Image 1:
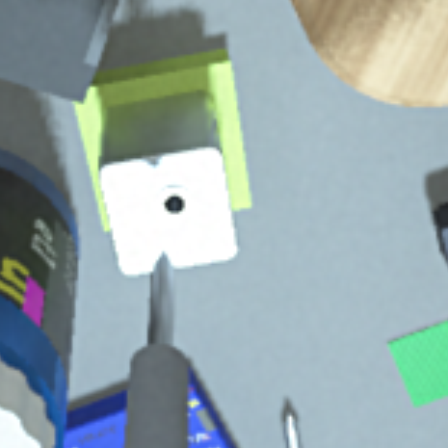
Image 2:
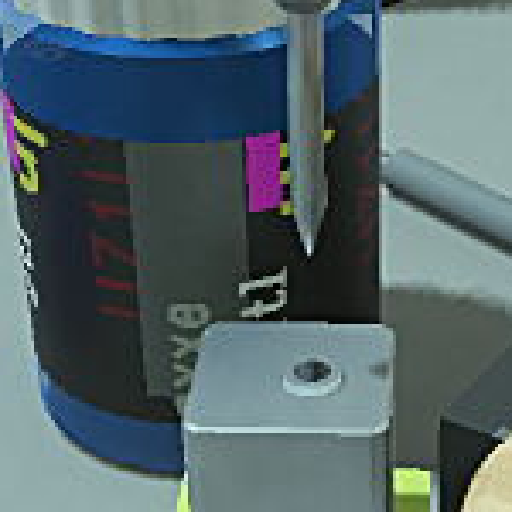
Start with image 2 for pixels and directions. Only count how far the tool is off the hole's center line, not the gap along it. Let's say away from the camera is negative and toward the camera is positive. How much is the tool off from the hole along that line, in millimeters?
-2.8 mm
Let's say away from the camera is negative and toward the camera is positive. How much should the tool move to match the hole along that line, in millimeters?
+2.8 mm
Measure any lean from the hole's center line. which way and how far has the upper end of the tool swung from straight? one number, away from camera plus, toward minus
+3°
